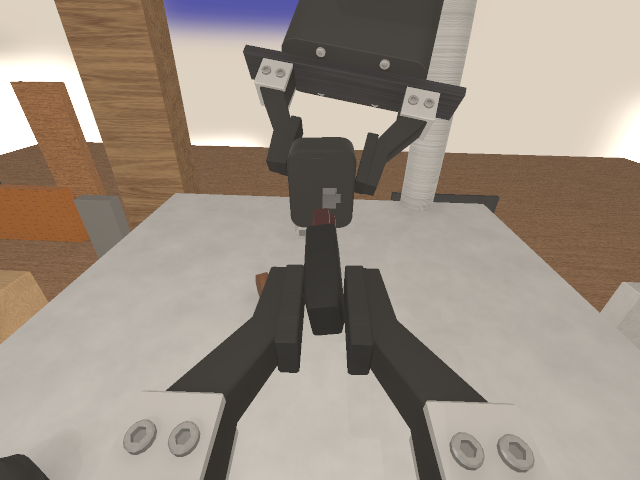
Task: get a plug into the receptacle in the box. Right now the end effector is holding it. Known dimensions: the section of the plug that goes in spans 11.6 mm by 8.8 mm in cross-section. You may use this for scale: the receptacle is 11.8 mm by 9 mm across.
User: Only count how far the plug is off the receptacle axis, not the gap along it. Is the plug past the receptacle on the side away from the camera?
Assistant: No
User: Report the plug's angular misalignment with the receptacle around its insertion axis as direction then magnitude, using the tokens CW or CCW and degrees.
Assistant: CCW 8
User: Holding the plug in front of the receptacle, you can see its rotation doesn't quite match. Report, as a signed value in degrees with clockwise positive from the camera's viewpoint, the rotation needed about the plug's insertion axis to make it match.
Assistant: +8 degrees
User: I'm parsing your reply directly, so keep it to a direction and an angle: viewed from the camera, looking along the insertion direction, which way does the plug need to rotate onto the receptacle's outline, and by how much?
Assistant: clockwise 8°
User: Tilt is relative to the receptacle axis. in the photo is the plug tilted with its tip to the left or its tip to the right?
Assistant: left
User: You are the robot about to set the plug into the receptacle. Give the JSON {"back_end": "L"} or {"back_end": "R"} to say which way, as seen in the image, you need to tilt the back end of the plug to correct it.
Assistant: {"back_end": "L"}
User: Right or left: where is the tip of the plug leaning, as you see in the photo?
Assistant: left
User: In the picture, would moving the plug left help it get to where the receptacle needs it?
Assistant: No
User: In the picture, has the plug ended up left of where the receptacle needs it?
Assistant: Yes
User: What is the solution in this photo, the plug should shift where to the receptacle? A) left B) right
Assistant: B
